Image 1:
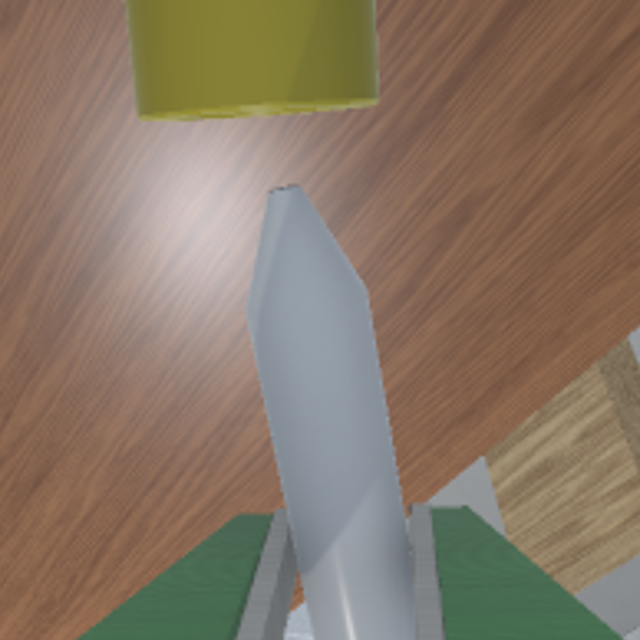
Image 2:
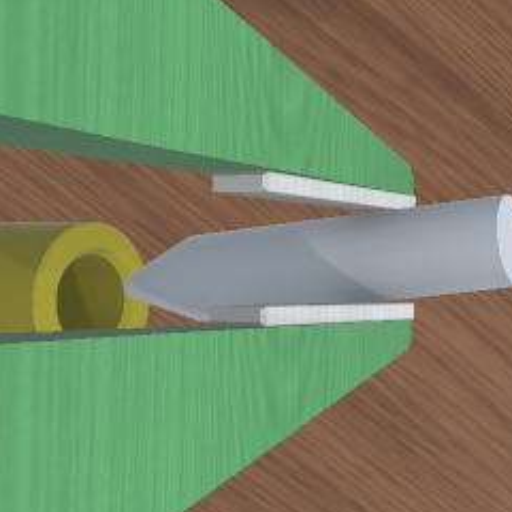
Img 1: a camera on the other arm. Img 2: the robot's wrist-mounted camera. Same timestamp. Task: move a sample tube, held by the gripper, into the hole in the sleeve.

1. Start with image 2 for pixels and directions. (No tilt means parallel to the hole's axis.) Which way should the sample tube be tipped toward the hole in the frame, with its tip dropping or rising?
rising

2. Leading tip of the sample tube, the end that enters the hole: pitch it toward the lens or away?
Away

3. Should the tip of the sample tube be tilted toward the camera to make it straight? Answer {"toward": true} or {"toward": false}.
{"toward": false}

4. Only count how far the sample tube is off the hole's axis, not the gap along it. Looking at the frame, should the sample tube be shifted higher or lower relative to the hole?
Lower

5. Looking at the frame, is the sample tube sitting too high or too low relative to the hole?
Too high

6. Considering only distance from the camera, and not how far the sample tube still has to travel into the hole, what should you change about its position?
Move it farther from the camera

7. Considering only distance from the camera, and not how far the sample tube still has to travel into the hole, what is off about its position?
It is too close to the camera
